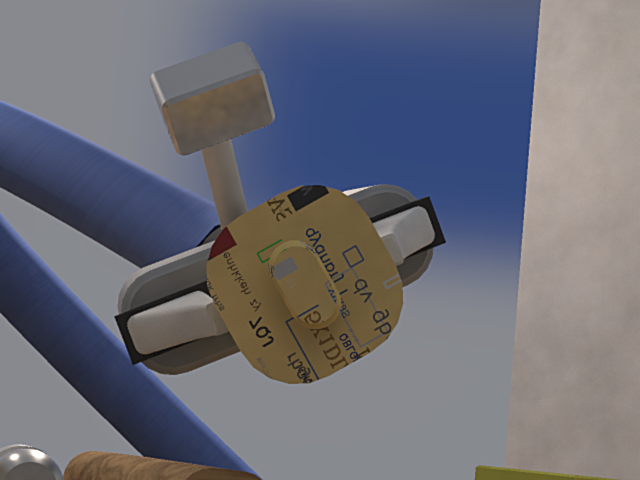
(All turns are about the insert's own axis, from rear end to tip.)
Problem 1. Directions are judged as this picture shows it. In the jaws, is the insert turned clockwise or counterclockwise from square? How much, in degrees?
8 degrees counterclockwise
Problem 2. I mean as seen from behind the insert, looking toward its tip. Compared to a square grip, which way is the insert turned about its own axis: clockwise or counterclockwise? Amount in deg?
8 degrees clockwise
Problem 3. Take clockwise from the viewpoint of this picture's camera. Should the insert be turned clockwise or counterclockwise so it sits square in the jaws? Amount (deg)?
8 degrees clockwise
